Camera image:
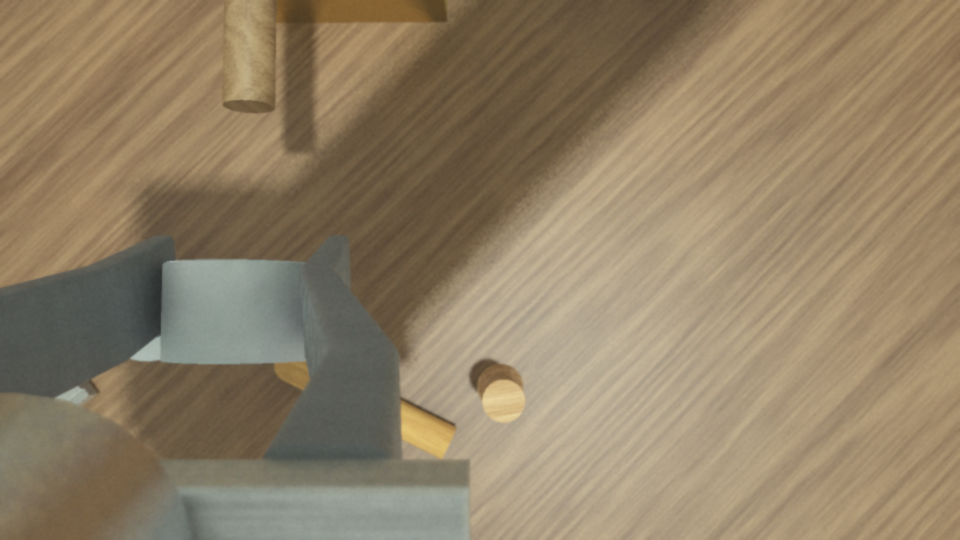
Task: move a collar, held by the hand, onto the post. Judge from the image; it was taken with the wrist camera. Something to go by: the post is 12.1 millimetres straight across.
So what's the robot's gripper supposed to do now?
It's lined up and straight, so push it straight on.
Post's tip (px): (249, 106)
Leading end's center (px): (247, 264)
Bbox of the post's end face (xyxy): [222, 99, 275, 113]
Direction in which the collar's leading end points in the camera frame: [0.00, -1.00, 0.06]
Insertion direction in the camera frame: [0.00, -1.00, 0.06]
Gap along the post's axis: 38 mm
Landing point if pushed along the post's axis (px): (249, 105)
